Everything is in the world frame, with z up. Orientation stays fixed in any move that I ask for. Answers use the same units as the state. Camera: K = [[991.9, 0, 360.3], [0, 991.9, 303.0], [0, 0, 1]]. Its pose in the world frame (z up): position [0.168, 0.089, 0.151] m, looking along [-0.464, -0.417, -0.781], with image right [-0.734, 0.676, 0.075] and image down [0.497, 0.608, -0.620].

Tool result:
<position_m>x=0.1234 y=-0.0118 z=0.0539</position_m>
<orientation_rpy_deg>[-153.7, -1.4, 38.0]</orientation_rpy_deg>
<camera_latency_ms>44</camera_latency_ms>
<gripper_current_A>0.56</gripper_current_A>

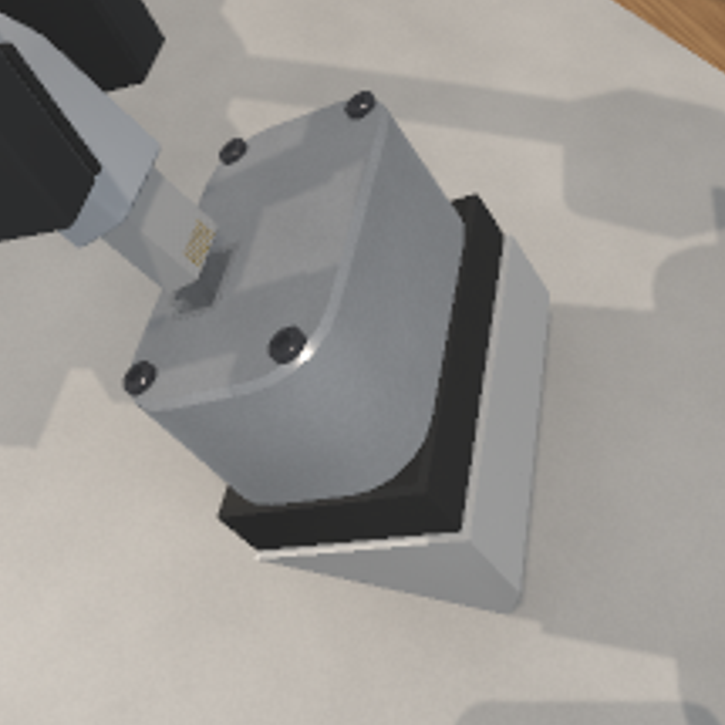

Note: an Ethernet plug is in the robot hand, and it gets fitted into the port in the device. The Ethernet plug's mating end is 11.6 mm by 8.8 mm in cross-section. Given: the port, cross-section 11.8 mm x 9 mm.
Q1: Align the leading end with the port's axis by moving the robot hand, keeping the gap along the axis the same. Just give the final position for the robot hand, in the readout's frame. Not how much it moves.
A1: x=0.1248 y=-0.0095 z=0.0547
